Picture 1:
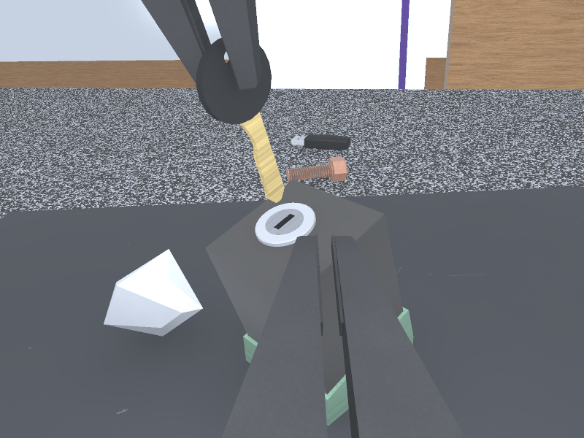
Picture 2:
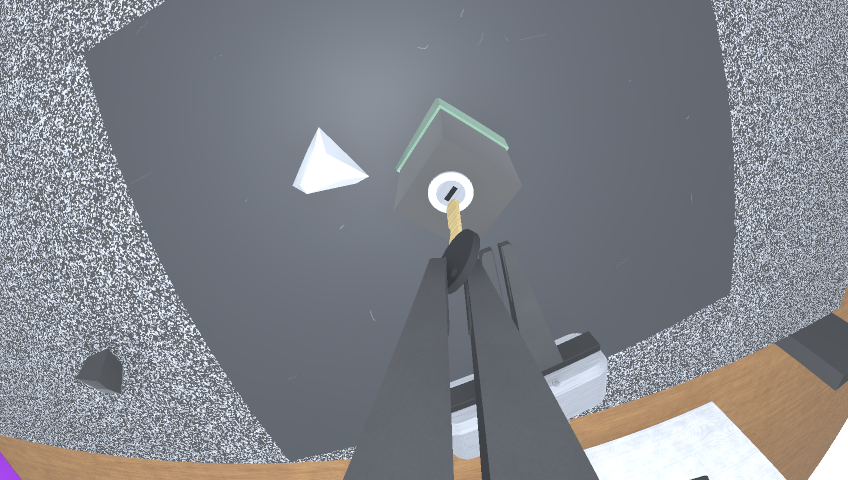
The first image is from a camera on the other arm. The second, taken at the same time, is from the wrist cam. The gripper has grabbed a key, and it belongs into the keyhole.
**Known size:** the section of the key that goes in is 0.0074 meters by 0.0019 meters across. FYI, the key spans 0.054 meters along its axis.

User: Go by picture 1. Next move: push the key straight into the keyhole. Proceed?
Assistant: Yes. It's lined up and straight, so slide it straight in.
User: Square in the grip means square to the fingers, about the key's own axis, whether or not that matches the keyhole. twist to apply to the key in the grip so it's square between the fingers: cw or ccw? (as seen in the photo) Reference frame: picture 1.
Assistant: ccw
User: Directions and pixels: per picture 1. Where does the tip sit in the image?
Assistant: (277, 200)
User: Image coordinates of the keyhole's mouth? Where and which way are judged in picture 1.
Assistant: (284, 221)
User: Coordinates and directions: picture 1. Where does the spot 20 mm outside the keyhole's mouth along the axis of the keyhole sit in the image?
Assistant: (267, 173)
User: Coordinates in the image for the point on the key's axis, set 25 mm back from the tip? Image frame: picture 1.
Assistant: (254, 134)
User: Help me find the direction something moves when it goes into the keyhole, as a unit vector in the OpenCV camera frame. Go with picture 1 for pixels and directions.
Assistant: [0.25, 0.77, 0.59]
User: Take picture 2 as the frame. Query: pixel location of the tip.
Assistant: (451, 202)
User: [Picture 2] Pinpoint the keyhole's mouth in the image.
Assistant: (450, 193)
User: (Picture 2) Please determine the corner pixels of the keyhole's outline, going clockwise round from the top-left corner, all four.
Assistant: (453, 185), (458, 188), (448, 201), (443, 199)
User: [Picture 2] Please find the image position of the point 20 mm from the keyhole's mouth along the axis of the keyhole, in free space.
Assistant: (452, 216)
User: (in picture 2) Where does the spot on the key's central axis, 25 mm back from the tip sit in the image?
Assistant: (454, 234)
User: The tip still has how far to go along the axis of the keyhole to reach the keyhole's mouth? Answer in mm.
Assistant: 9.0 mm
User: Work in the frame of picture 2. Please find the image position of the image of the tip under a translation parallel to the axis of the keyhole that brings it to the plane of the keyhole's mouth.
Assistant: (450, 193)
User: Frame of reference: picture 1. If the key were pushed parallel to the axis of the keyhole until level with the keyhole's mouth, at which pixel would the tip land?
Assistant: (284, 221)
